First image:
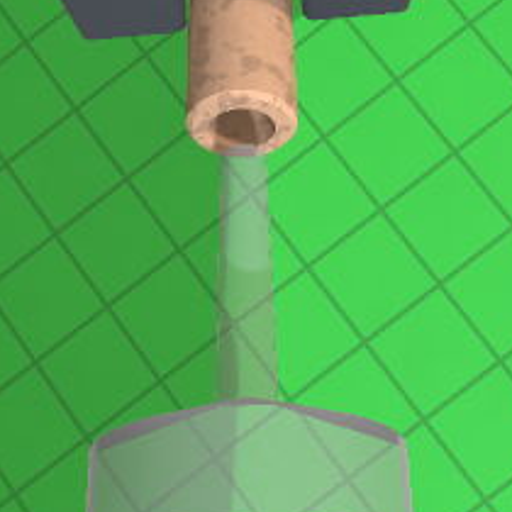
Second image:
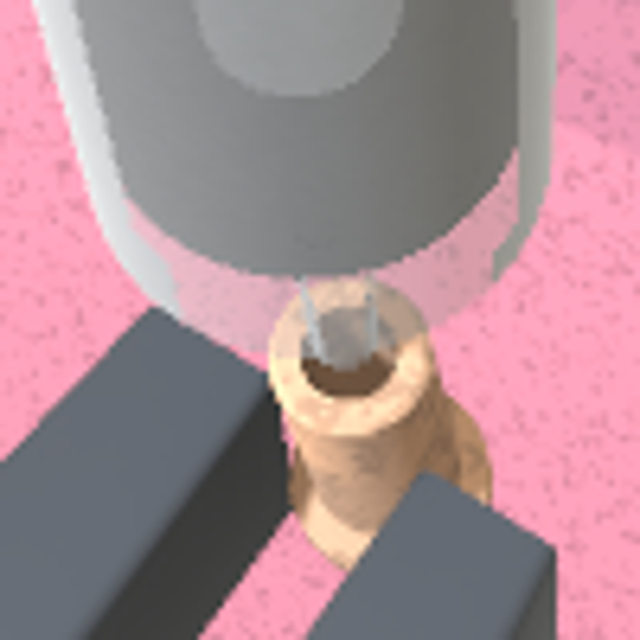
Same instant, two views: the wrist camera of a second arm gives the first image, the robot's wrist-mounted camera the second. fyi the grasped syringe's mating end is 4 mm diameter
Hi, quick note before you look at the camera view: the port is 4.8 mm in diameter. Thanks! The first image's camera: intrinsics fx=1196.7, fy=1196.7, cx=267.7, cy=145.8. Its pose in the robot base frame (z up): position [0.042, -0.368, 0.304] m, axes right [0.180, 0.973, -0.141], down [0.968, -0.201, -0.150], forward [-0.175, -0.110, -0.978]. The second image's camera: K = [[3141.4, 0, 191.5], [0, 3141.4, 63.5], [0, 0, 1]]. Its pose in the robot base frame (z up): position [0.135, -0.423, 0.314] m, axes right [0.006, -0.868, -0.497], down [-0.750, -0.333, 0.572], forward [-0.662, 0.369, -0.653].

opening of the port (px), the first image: (242, 128)
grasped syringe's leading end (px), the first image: (243, 155)
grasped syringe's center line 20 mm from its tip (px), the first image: (248, 435)
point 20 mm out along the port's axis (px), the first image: (245, 390)
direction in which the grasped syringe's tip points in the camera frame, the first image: [-0.03, -0.86, 0.51]
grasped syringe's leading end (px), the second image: (344, 337)
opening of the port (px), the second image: (348, 353)
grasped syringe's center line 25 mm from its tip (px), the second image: (312, 100)
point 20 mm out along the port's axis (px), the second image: (300, 206)
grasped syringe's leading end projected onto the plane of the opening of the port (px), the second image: (348, 351)
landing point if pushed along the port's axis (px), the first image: (242, 129)

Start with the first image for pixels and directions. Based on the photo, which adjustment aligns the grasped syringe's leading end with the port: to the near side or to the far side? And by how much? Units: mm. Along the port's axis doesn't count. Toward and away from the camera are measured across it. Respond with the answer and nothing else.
0 mm

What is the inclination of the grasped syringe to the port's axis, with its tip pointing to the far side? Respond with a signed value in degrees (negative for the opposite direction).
-5

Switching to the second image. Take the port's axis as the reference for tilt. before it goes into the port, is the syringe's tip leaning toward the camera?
yes
